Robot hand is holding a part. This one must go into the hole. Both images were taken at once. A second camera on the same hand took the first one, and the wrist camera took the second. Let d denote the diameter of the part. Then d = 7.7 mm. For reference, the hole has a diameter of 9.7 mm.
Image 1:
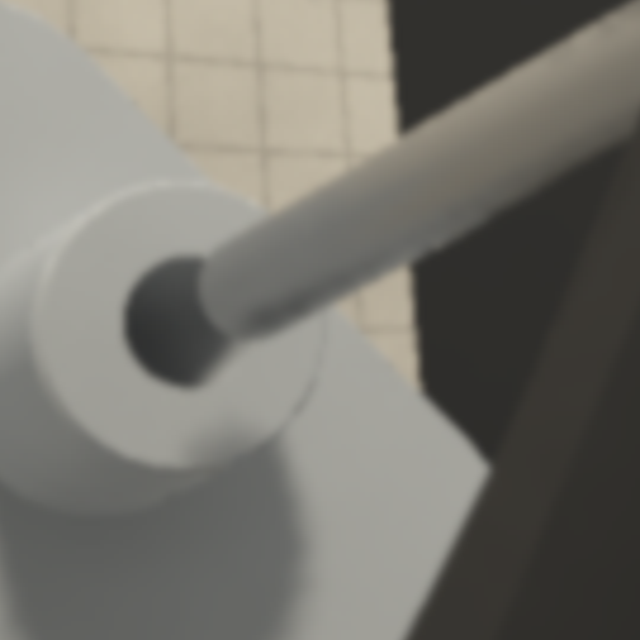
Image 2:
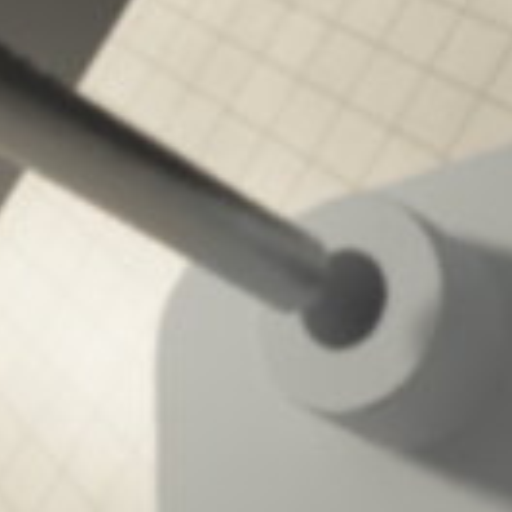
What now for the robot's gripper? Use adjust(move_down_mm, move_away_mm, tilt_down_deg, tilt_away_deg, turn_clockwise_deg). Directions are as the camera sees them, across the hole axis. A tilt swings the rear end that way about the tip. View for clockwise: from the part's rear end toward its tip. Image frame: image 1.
adjust(-0.1, 0.2, 0, 0, 0)
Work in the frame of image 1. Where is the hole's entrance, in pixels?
[191, 320]
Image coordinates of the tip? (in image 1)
[252, 287]
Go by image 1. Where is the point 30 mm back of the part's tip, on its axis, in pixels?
[533, 128]
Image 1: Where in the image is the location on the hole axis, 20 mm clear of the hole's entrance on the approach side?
[364, 222]
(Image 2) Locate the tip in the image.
[294, 272]
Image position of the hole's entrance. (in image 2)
[342, 298]
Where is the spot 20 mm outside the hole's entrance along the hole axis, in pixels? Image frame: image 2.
[207, 218]
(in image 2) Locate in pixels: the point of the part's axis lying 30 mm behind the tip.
[72, 141]
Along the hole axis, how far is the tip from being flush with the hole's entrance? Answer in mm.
8 mm
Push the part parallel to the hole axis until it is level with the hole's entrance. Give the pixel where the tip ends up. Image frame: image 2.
[342, 300]
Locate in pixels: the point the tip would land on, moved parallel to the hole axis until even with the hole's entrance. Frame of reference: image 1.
[188, 323]
